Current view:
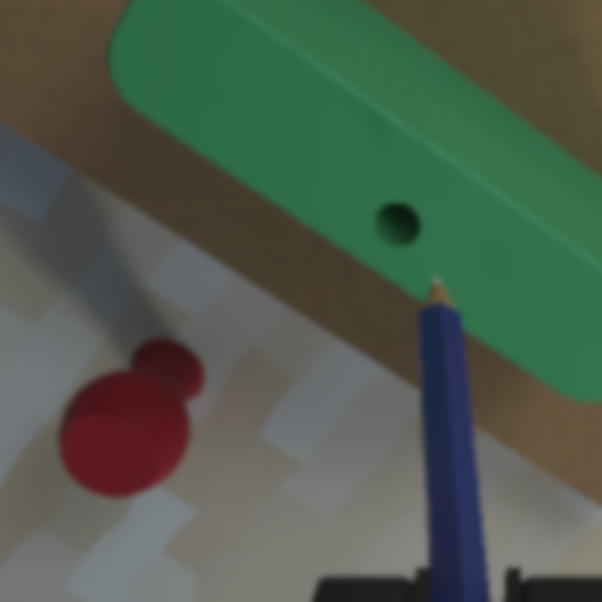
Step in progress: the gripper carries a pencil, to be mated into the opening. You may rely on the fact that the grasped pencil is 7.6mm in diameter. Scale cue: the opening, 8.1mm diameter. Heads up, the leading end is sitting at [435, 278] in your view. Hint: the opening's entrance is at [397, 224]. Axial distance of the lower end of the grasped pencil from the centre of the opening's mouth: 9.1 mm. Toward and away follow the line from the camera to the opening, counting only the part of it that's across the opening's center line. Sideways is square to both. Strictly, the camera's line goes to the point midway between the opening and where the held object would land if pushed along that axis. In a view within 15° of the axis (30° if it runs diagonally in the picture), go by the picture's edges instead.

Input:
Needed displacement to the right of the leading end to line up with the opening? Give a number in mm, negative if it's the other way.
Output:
-9
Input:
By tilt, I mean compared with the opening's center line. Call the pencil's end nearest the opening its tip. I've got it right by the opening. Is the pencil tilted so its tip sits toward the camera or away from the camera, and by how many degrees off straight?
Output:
Tip toward the camera, 5°
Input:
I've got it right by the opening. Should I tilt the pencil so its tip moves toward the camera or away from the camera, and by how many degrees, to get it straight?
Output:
Tip away from the camera, 5°
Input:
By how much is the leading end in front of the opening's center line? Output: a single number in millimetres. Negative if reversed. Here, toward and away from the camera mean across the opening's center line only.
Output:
-3
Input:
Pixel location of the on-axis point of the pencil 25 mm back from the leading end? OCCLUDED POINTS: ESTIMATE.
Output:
[441, 362]
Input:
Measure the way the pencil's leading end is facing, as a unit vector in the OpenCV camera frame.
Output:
[-0.13, -0.58, 0.80]
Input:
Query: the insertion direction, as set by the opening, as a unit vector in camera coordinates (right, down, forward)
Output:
[0.00, -0.46, 0.89]
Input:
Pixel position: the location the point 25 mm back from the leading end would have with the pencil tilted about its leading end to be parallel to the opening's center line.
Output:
[418, 341]
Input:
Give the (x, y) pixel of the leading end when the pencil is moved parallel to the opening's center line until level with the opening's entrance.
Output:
[440, 258]
